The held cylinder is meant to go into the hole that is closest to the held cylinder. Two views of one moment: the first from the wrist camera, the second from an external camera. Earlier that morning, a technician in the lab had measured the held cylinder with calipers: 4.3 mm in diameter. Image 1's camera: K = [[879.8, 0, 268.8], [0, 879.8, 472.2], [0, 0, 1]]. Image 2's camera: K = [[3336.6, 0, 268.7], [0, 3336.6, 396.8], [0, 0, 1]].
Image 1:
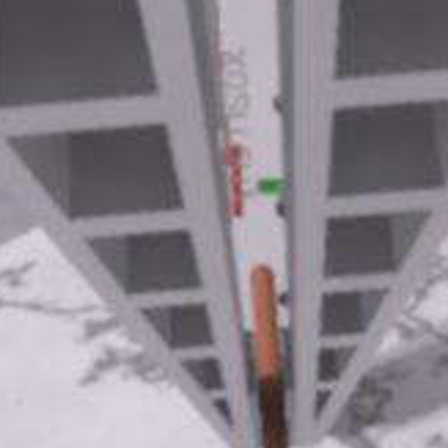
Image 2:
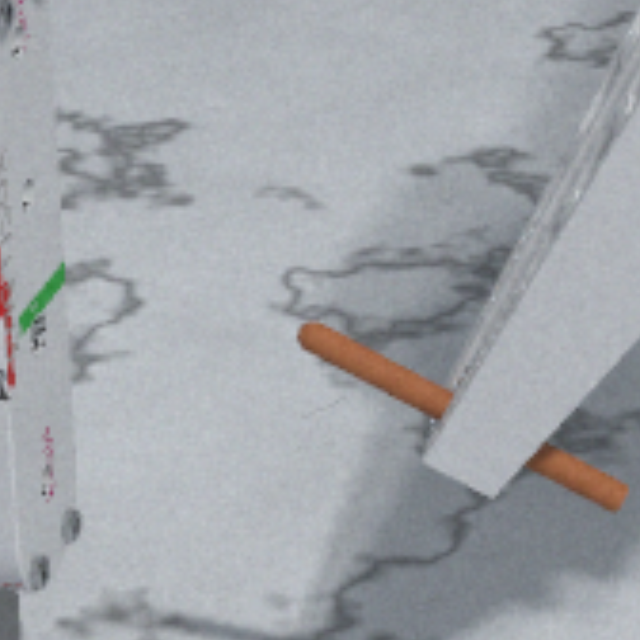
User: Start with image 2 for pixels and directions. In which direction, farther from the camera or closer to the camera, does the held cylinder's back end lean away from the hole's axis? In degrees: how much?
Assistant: 23° farther
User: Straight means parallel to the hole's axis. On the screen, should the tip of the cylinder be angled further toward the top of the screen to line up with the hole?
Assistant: No
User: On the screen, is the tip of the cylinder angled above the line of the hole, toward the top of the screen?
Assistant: Yes
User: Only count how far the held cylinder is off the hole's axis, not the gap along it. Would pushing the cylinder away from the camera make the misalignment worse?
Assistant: No
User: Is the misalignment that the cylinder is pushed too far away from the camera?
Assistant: No
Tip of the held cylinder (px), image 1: (261, 266)
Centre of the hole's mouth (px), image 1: (285, 209)
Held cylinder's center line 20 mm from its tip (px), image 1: (269, 367)
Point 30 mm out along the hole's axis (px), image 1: (270, 277)
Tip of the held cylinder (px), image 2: (299, 329)
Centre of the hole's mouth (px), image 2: (37, 340)
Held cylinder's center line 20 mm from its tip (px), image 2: (430, 398)
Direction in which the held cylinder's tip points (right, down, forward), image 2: [-0.88, -0.46, -0.14]
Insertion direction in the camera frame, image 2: [-0.96, -0.11, 0.26]
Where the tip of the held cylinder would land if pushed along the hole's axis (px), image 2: (33, 300)
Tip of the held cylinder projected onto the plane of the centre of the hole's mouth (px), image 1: (282, 179)
